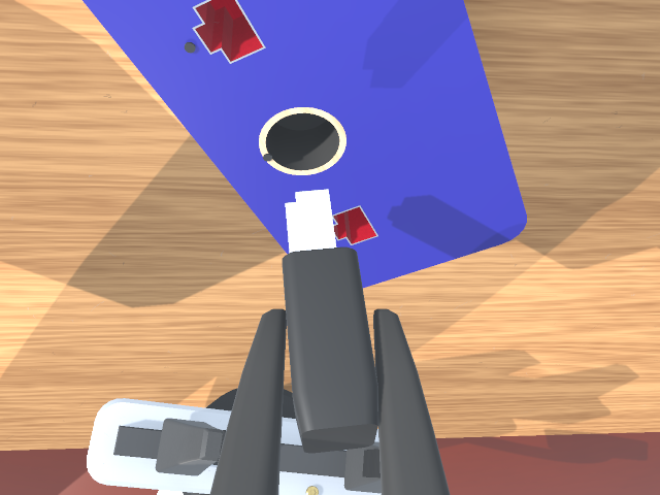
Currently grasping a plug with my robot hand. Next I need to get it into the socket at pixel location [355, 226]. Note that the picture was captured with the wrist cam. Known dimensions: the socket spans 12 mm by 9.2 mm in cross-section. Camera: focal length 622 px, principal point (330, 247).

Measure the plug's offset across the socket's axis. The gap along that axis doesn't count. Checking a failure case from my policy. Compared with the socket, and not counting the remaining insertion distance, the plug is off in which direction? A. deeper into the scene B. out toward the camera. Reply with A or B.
B
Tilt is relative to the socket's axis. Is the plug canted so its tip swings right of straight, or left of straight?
Left
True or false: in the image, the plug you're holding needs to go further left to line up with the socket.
False
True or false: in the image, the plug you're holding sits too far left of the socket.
True
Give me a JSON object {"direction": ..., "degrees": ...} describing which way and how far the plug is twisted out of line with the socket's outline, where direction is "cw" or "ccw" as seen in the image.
{"direction": "cw", "degrees": 23}
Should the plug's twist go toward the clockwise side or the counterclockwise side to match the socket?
counterclockwise
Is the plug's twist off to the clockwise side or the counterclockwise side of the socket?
clockwise
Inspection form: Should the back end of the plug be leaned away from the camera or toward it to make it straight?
The back end should be leaned 8° toward the camera.
